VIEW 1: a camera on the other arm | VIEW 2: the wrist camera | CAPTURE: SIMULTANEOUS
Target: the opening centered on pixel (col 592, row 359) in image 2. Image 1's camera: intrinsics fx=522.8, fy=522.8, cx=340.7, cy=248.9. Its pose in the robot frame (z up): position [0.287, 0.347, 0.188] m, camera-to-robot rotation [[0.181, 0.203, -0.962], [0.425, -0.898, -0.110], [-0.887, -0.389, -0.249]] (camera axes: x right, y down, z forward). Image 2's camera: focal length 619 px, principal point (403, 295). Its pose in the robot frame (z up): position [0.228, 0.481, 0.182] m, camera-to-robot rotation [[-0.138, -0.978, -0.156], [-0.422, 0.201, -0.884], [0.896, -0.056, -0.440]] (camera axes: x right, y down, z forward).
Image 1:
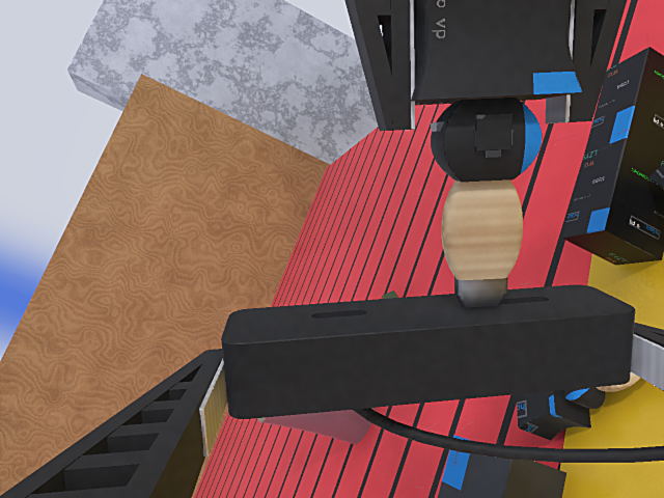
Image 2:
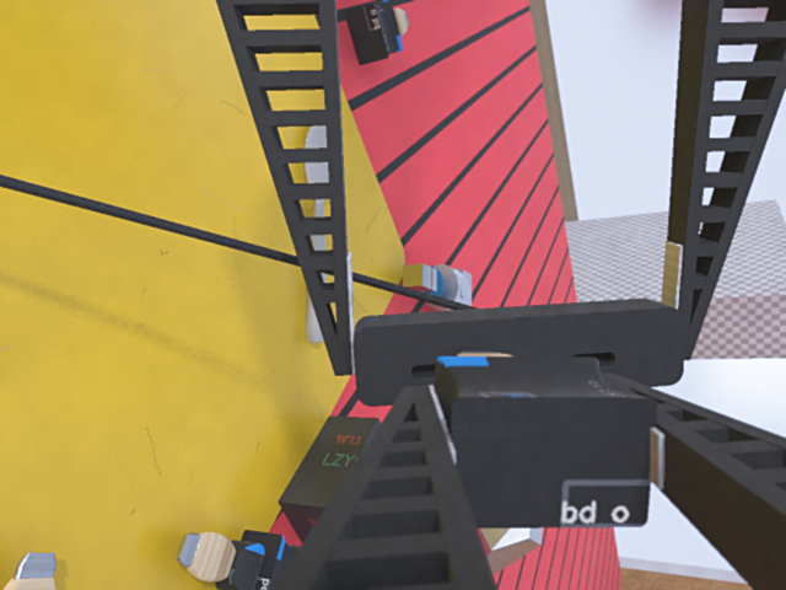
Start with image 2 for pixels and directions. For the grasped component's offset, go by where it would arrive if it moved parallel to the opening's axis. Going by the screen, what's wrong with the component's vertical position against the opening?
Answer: It's high
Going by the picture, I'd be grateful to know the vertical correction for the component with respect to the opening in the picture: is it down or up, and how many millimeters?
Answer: Down, 2.0 mm
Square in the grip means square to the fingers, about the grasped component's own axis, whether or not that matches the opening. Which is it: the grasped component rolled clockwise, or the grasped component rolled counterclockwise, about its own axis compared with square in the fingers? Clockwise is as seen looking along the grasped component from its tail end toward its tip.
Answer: clockwise
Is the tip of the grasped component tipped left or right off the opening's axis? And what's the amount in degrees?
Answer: 0°
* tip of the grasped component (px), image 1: (480, 305)
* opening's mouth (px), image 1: (339, 314)
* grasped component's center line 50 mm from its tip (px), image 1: (483, 61)
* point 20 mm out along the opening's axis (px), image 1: (335, 223)
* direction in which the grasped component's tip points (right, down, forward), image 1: [0.04, 0.98, 0.21]
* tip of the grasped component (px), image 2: (477, 354)
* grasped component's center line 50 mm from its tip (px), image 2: (525, 424)
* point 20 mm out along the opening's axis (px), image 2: (623, 381)
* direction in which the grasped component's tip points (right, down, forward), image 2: [-0.05, -0.15, 0.99]
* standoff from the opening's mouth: 0.9 mm
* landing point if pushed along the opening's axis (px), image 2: (476, 353)
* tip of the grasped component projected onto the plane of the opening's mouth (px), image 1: (480, 309)
